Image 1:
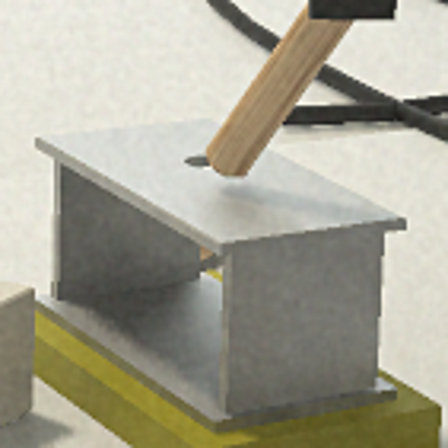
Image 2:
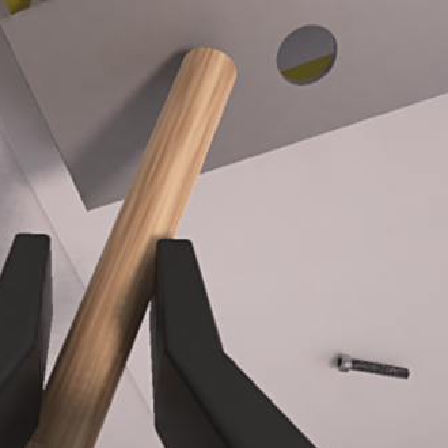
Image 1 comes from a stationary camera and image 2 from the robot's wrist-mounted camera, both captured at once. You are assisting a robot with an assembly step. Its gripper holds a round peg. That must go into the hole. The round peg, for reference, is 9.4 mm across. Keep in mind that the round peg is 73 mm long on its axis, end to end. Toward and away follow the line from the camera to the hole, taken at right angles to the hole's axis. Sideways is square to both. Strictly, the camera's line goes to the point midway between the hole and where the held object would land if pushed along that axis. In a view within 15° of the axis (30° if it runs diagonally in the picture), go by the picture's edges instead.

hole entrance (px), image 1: (211, 161)
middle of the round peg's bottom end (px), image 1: (222, 166)
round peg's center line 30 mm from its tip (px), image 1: (301, 53)
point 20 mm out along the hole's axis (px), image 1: (214, 65)
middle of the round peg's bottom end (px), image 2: (211, 63)
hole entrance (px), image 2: (306, 55)
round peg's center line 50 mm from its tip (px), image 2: (109, 316)
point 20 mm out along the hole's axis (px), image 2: (334, 102)
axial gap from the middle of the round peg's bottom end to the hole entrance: 4 mm
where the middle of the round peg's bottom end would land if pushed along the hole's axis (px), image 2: (209, 55)
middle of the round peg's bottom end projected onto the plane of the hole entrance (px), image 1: (222, 186)
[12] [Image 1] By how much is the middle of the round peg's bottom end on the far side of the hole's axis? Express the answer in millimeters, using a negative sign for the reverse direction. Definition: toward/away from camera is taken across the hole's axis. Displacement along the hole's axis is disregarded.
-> -17
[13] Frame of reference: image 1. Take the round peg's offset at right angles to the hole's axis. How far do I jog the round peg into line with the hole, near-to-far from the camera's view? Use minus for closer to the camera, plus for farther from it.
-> +17 mm
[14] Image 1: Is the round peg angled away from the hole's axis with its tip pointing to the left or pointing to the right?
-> left
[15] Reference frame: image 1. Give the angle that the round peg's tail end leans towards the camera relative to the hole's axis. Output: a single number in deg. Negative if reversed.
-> +18.2
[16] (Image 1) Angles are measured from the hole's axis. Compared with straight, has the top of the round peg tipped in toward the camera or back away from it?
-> It has tipped 18.2 degrees in toward the camera.
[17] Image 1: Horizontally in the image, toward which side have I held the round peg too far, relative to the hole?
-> The right.
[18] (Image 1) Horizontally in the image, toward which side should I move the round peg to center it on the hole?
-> The left.
